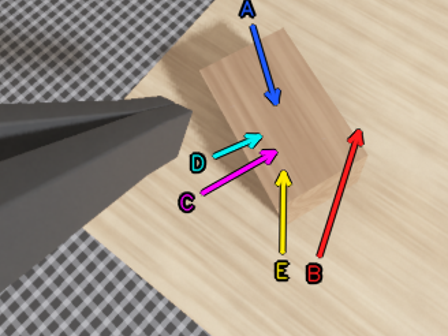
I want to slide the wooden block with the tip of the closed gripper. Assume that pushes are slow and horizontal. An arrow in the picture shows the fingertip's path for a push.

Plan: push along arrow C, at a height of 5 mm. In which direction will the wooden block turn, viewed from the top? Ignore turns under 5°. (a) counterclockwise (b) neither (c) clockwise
b
